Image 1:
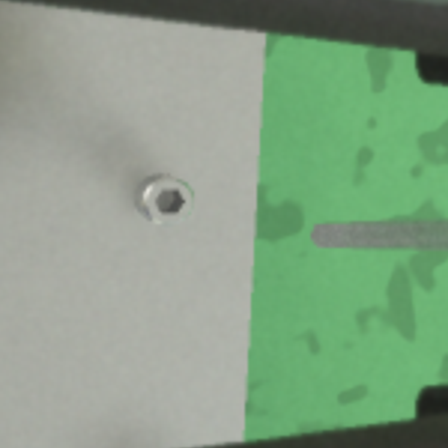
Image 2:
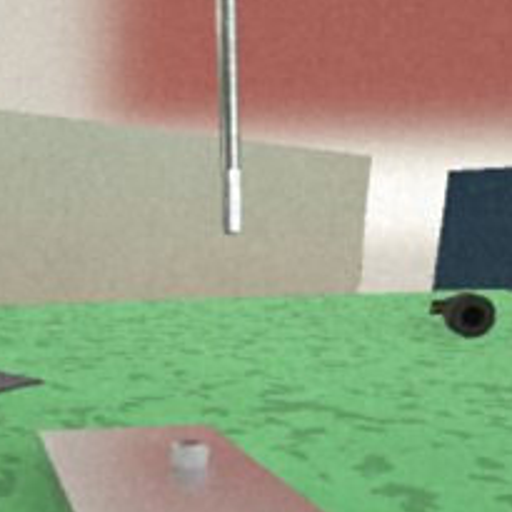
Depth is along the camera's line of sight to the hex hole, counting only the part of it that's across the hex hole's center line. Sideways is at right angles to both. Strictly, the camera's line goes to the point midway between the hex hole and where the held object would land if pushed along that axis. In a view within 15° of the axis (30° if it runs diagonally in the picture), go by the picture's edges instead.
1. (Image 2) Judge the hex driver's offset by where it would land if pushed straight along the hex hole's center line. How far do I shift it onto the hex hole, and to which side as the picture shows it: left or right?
5.4 mm to the left
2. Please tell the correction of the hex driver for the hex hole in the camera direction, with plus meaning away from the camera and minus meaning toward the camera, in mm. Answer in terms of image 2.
-2.8 mm
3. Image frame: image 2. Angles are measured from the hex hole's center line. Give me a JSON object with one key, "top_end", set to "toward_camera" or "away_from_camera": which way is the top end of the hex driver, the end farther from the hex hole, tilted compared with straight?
{"top_end": "away_from_camera"}
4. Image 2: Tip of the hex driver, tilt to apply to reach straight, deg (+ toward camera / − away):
-8°
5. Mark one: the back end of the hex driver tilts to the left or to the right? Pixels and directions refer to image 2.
left
